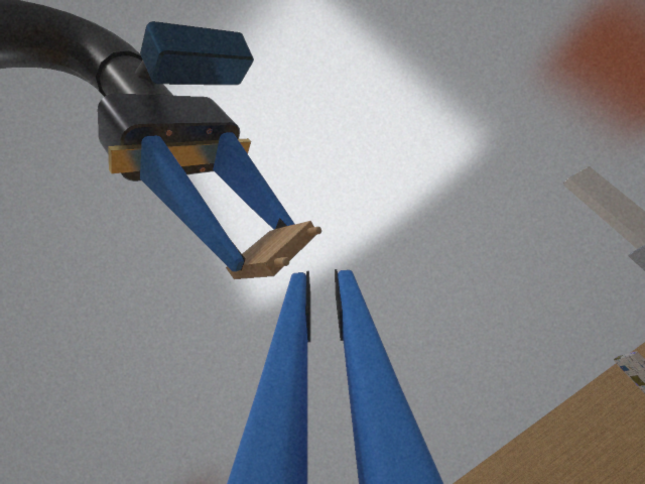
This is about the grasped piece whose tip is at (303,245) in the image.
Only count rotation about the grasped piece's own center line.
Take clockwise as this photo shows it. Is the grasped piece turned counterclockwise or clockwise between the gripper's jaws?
counterclockwise
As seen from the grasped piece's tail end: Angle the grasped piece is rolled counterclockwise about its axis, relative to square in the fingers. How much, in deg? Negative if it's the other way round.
-20
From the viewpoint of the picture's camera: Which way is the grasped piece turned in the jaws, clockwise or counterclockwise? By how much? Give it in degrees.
20° counterclockwise
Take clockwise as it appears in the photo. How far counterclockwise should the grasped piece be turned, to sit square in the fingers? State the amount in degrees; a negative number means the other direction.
-20
